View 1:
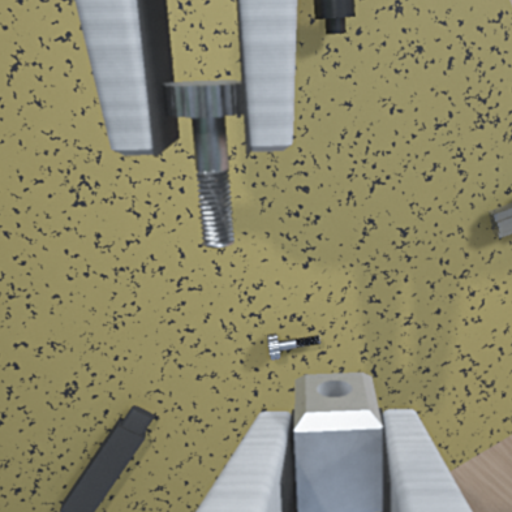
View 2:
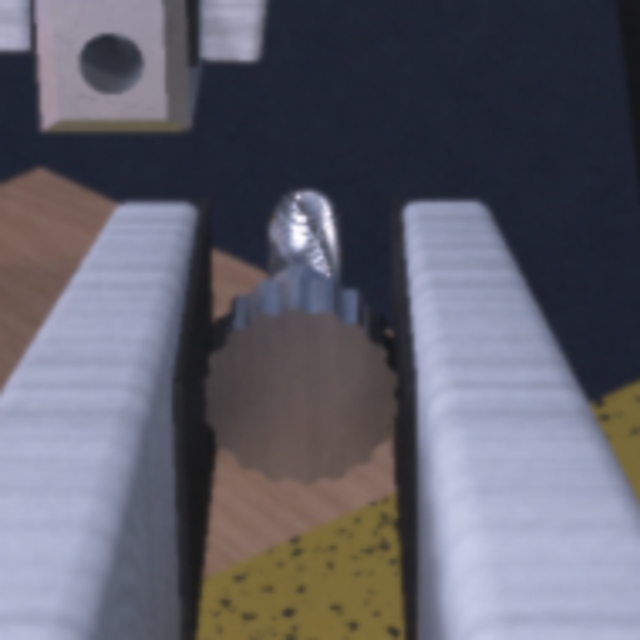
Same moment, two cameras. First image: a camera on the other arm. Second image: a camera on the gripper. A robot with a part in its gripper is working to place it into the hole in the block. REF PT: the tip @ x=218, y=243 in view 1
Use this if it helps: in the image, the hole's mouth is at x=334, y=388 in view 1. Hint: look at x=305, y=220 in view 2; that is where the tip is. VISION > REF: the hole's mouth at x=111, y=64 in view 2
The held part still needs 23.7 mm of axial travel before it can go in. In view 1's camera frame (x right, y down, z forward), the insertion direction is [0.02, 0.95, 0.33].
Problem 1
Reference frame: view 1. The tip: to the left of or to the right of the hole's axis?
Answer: left
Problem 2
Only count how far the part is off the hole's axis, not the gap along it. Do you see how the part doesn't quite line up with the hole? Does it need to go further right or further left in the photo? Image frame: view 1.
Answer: It needs to go further right.
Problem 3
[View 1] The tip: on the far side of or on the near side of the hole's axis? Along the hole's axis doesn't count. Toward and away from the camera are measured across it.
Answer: far side
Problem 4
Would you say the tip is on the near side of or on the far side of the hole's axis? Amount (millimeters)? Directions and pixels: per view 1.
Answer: 3.9 mm to the far side
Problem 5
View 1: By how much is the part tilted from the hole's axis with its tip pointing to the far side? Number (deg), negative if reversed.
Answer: 0
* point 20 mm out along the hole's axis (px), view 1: x=331, y=269
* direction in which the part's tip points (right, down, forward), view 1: [0.02, 0.95, 0.33]
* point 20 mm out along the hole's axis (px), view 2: x=79, y=162
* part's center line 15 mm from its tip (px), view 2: x=302, y=326
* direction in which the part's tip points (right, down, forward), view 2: [0.03, -0.25, 0.97]
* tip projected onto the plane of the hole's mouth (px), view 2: x=308, y=95
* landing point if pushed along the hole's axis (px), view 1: x=229, y=383
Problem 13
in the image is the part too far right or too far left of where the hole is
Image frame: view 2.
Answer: too far right
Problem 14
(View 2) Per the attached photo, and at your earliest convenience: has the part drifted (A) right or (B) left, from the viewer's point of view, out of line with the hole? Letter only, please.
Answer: A
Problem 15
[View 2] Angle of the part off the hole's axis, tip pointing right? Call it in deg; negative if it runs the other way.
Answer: 0
